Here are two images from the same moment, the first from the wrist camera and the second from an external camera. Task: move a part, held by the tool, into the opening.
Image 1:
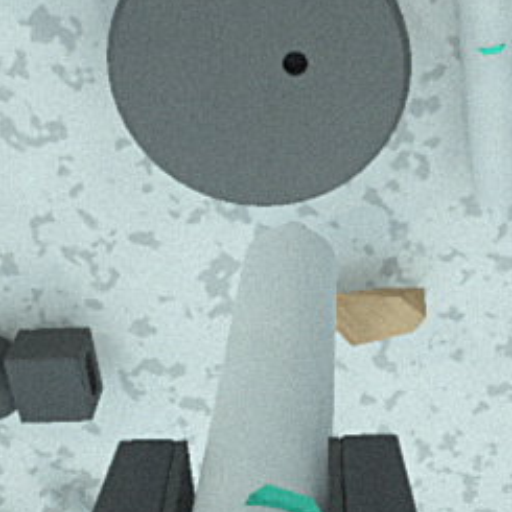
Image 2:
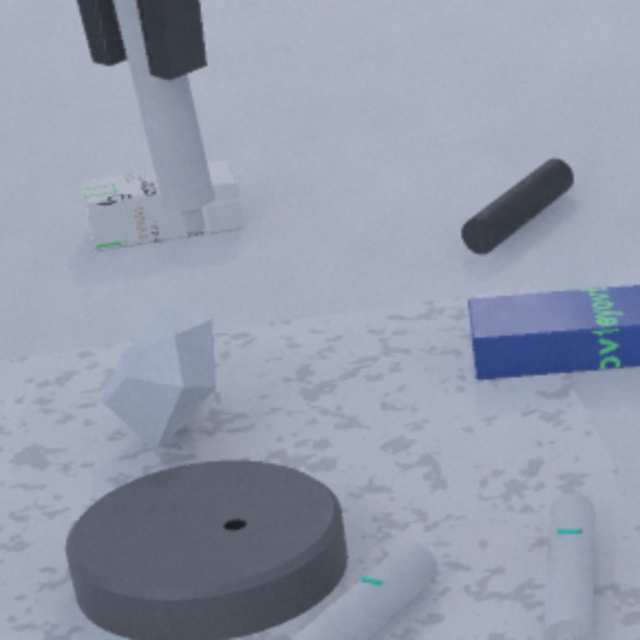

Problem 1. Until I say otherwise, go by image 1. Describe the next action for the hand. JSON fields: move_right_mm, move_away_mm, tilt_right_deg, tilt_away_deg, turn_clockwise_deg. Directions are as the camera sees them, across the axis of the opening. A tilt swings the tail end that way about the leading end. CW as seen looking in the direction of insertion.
{"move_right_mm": -0.7, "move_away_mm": 2.1, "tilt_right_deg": 3, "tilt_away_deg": -2, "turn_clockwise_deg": 0}
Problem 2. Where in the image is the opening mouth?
(295, 63)
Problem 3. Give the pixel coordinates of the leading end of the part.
(293, 235)
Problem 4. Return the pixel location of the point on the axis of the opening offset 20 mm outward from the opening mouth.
(293, 101)
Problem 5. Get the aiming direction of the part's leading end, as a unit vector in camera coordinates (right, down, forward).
[0.04, -0.51, 0.86]
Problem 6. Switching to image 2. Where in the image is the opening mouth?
(235, 524)
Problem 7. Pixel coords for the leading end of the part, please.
(195, 229)
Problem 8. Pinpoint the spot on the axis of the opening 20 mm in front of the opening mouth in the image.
(221, 444)
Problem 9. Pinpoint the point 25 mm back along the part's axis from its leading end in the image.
(167, 110)
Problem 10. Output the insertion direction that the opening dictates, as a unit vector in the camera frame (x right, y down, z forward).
[0.02, 0.85, 0.52]
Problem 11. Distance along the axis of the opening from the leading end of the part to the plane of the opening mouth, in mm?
68.5 mm
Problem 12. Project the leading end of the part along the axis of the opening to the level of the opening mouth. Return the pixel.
(244, 521)
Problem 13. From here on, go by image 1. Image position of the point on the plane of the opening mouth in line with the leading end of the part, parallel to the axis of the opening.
(299, 53)
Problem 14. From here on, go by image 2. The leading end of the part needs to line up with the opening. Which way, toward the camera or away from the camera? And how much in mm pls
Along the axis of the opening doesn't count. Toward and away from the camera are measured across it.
Toward, 0.7 mm
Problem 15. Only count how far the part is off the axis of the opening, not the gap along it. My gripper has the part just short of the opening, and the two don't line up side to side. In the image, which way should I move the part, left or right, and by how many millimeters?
Left, 2.1 mm
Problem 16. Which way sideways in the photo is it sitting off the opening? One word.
right
